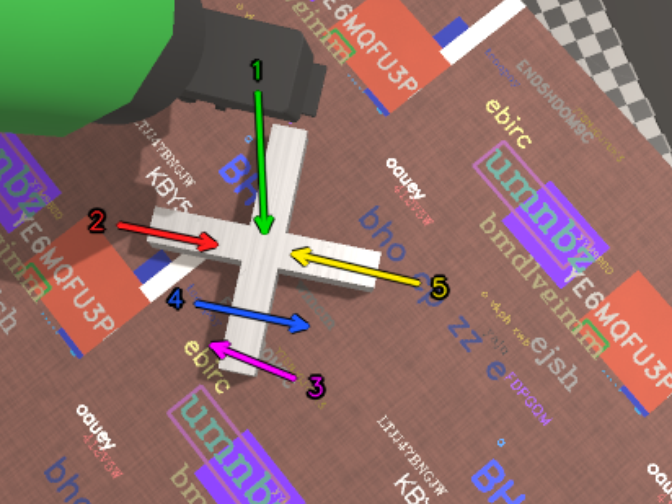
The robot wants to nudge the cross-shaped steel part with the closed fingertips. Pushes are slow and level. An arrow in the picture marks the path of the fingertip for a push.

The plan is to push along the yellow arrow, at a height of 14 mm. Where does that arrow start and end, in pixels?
From (417, 283) to (294, 253)

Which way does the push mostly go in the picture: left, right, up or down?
left

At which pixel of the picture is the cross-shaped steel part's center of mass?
(264, 250)

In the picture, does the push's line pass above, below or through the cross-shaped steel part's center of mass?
Through it

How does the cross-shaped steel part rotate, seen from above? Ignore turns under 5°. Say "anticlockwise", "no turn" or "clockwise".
no turn
